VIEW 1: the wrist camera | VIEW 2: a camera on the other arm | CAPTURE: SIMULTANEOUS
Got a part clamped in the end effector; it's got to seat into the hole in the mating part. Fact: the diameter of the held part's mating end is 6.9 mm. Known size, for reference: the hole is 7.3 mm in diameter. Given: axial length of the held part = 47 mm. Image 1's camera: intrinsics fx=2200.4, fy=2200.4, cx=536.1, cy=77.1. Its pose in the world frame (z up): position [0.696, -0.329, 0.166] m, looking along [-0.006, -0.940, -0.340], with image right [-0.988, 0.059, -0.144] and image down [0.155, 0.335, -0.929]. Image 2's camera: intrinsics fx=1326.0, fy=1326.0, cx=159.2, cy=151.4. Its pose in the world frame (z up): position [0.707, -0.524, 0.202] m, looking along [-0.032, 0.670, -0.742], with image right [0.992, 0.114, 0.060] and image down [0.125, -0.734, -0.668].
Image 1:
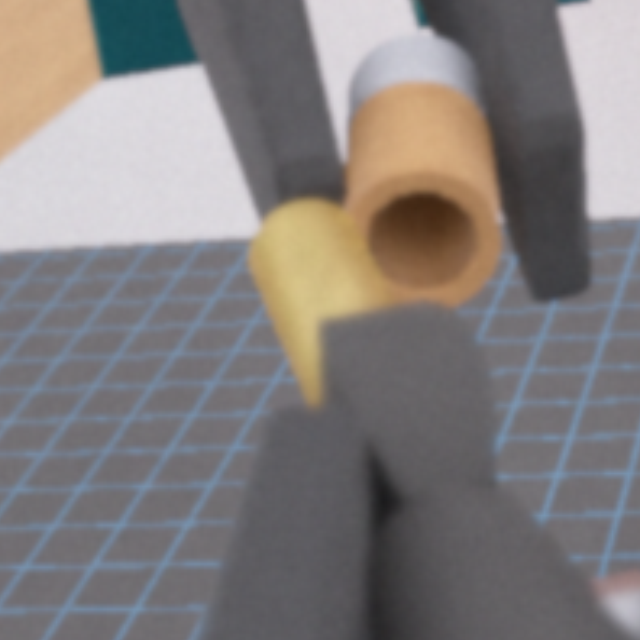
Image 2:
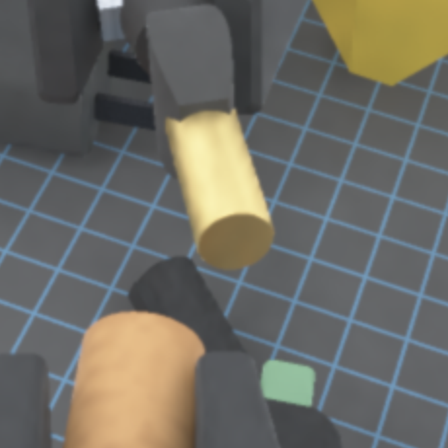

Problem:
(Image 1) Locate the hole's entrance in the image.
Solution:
(421, 242)

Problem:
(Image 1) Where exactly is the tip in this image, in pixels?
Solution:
(302, 247)

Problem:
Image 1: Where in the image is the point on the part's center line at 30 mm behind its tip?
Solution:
(448, 553)

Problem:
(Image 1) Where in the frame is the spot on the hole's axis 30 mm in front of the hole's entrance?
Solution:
(431, 497)

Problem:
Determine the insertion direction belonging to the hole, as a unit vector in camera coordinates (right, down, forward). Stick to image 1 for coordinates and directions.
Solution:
[-0.07, -0.38, 0.92]

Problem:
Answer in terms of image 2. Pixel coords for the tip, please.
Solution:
(235, 241)

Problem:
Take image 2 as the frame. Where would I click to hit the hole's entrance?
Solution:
(143, 350)

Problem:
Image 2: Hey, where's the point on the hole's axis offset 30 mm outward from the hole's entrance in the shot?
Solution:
(179, 109)

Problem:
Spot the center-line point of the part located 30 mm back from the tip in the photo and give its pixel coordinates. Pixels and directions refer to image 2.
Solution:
(179, 48)

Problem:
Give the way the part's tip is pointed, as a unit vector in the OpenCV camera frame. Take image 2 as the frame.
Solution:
[0.15, 0.61, -0.77]

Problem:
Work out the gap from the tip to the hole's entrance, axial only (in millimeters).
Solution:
8.8 mm

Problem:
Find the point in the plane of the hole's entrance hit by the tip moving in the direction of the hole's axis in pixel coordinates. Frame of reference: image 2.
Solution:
(228, 322)

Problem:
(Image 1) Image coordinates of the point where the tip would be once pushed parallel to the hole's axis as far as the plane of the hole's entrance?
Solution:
(307, 186)

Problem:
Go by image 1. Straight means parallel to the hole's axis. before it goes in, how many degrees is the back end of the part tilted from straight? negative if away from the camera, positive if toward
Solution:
-5°

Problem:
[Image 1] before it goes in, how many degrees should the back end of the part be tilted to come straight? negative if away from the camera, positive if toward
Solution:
+5°

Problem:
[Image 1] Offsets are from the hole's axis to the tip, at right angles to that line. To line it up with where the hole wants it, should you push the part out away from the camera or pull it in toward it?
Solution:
Push out

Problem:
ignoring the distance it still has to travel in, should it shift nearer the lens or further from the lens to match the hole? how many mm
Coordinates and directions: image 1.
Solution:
further from the lens, 4.0 mm

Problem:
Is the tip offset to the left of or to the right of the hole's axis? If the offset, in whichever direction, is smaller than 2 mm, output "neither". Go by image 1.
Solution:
left

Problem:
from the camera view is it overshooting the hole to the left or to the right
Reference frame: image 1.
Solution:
to the left

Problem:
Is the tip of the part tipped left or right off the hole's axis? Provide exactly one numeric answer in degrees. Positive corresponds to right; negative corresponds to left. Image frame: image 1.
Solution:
-16

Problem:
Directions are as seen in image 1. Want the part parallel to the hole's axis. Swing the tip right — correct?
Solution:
yes
